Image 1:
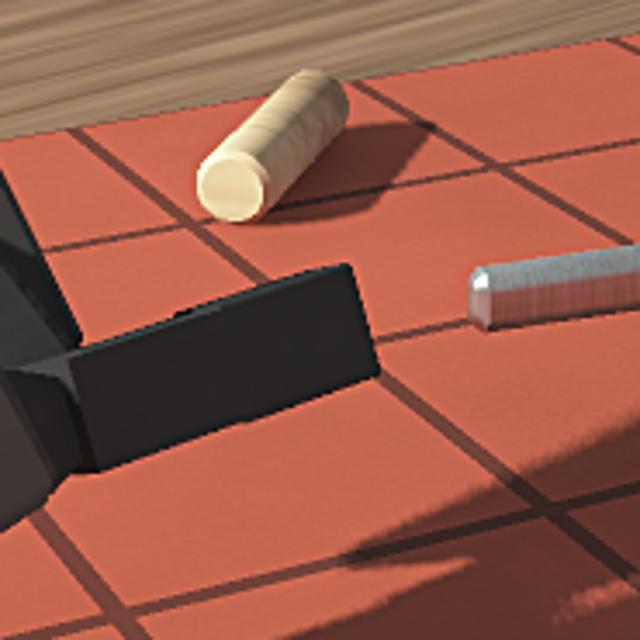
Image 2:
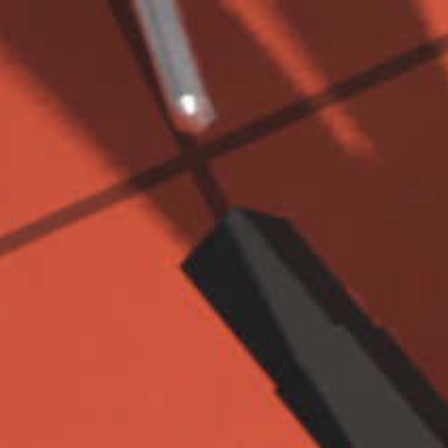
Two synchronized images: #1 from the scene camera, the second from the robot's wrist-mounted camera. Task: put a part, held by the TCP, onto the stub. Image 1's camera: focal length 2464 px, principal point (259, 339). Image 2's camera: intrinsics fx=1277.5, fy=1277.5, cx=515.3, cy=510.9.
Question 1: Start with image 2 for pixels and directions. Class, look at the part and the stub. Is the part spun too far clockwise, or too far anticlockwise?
anticlockwise

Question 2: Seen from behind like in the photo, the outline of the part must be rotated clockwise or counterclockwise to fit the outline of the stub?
clockwise

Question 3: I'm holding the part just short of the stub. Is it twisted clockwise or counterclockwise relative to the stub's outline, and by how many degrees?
Counterclockwise, 23 degrees.

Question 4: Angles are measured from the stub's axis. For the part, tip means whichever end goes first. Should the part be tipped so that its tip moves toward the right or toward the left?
Its tip should move toward the right.

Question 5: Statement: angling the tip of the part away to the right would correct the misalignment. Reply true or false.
true

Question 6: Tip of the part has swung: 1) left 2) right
1
